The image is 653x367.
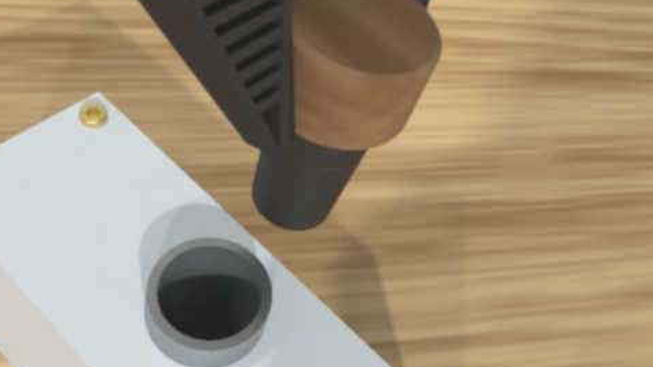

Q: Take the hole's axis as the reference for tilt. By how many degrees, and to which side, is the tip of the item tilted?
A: 4° to the left
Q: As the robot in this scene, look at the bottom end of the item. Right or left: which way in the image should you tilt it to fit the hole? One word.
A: right
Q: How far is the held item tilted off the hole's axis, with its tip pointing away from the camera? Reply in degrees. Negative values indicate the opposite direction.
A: -1
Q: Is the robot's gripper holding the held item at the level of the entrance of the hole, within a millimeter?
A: No
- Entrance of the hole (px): (210, 291)
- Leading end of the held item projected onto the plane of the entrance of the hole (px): (281, 232)
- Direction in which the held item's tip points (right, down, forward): [-0.27, 0.68, 0.68]
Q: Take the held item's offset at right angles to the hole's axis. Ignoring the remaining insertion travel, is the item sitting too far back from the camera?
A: Yes.
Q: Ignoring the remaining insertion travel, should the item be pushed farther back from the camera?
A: No.
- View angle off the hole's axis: 29°
